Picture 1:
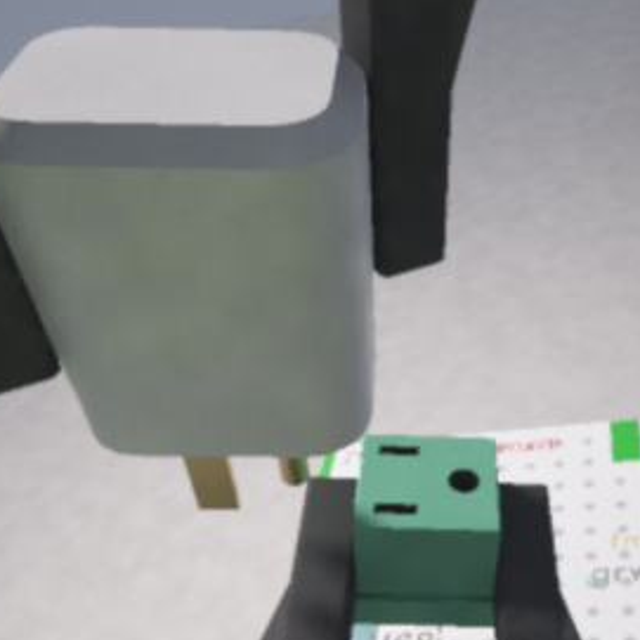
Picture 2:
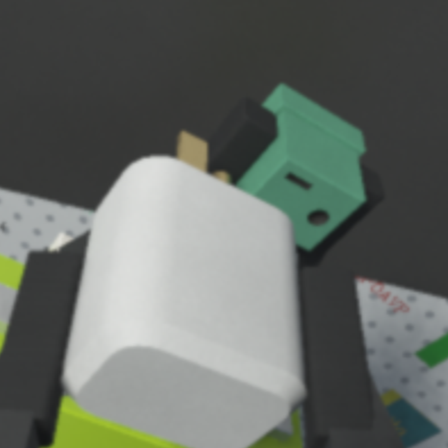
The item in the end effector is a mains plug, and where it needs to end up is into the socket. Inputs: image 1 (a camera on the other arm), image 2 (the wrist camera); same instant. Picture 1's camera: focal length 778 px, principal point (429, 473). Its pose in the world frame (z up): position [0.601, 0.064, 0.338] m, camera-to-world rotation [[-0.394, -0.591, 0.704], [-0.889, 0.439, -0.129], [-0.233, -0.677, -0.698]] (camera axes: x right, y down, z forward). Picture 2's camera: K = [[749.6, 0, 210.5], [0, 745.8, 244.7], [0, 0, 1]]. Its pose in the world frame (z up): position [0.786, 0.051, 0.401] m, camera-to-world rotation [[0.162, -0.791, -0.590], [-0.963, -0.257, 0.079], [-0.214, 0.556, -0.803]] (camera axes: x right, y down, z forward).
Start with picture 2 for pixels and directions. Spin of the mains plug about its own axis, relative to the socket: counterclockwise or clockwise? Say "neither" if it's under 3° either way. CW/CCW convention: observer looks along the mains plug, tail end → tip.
neither
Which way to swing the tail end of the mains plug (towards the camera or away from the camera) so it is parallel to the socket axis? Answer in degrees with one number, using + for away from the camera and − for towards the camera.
0
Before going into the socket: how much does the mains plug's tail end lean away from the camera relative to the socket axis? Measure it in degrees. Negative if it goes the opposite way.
0
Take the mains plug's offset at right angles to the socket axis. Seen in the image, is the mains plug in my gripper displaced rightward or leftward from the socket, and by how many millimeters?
Leftward, 23.3 mm
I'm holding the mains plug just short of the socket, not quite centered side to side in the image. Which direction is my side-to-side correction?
Rightward.
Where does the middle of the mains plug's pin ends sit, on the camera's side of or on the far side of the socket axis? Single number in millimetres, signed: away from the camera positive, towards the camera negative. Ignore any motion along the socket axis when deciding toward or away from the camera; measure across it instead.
-14.5
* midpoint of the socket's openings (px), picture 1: (428, 479)
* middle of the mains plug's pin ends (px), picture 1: (259, 477)
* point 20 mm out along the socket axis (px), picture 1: (431, 390)
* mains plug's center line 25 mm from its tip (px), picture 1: (233, 357)
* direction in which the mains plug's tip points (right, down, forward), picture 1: [-0.02, 0.66, 0.75]
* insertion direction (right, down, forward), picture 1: [-0.02, 0.66, 0.75]
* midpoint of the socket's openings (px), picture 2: (299, 207)
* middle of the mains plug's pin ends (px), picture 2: (198, 167)
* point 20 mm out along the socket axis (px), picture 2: (304, 268)
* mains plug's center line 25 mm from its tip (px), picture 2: (193, 245)
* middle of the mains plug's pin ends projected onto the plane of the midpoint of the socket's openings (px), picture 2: (198, 162)
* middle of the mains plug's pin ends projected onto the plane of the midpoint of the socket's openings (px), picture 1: (260, 484)
